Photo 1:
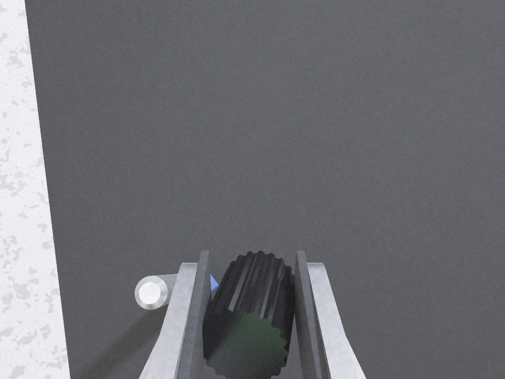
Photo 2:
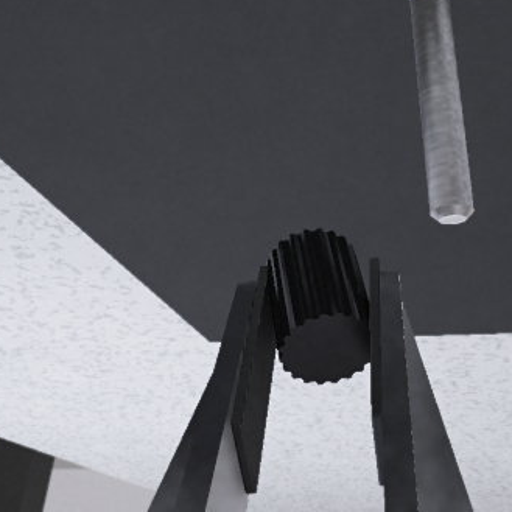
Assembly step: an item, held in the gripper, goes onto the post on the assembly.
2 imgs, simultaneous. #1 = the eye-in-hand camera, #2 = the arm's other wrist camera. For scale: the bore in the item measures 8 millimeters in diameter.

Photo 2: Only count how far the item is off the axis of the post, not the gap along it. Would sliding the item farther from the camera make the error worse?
Yes
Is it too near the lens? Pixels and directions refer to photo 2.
No
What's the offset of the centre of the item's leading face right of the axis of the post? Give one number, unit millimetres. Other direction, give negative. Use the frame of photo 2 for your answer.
-25
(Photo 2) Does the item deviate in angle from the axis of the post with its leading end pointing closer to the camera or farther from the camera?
Farther
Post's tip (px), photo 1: (149, 293)
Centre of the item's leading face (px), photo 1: (260, 283)
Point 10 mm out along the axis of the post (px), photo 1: (137, 295)
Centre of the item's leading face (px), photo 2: (311, 263)
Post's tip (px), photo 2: (452, 219)
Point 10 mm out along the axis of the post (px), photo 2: (458, 275)
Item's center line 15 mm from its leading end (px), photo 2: (324, 325)
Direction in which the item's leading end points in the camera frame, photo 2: [-0.18, -0.55, 0.82]
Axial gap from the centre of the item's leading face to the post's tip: 5 mm
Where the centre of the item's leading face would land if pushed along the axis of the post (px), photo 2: (310, 234)
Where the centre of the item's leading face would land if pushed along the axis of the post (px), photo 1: (260, 282)
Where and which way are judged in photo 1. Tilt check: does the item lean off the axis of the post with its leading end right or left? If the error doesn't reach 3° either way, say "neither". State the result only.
Right
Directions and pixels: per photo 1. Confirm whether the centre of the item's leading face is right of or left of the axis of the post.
Right
